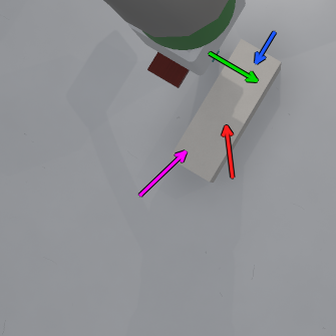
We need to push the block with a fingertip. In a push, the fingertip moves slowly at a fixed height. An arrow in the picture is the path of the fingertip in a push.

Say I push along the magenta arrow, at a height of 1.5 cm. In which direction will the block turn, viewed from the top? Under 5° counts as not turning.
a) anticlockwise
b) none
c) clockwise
b
